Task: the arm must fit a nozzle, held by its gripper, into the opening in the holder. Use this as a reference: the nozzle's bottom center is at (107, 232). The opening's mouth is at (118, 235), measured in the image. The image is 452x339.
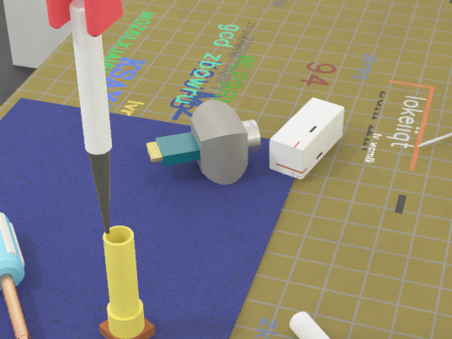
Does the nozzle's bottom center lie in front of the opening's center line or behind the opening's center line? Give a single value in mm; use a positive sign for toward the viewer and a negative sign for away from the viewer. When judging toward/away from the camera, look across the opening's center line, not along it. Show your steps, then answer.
Bottom at (107, 232), opening at (118, 235)
Gap along the axis ≈ 16.2 mm
Pushed straight in, it lands at (110, 256)
Its miss has a component of 20.7 px toward the viewer
Scale that way ≈ 1.25 px/mm
Offset = 20.7 / 1.25 = 16.6 mm
So: 16.6
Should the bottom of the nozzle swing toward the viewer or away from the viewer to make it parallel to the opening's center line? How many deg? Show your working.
Bottom at (107, 232)
50 mm back along its center line: (99, 151)
If it were straight, that would be at (99, 151)
The difference has a component of 0.1 px away from the viewer
At about 1.2 px/mm, that's 0.1 / 1.2 = 0.1 mm
Its rear end leans asin(0.1 / 50) = 0° that way
So: 0°
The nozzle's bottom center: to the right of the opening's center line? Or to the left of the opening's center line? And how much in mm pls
left, 5.4 mm
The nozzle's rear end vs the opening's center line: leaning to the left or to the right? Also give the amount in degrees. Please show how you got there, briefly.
Bottom at (107, 232)
50 mm back along its center line: (99, 151)
If it were straight, that would be at (99, 151)
The difference has a component of 0.2 px to the left
At about 2.11 px/mm, that's 0.2 / 2.11 = 0.1 mm
Its rear end leans asin(0.1 / 50) = 0° that way
So: 0°
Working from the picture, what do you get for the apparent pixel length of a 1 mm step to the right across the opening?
1.9
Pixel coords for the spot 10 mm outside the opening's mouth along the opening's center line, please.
(116, 220)
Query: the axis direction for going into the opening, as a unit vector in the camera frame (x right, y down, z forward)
[0.02, 0.84, 0.55]
